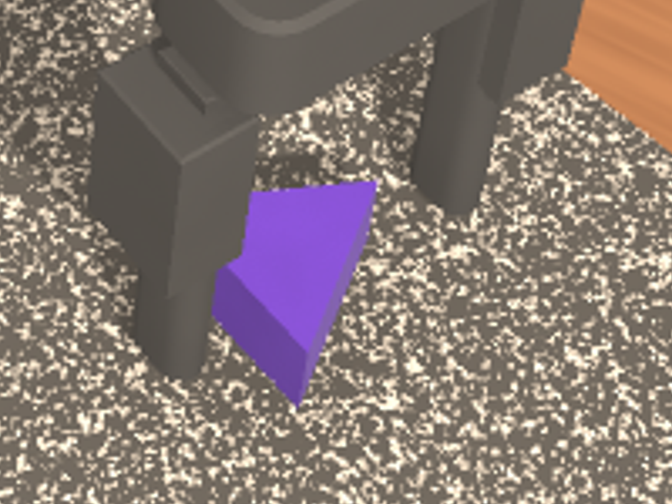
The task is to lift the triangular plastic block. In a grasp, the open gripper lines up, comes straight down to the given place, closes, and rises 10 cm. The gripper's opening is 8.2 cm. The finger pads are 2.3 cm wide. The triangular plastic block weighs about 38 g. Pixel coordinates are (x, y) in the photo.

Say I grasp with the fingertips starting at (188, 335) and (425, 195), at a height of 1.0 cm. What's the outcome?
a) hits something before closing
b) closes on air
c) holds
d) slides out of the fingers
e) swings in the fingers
c
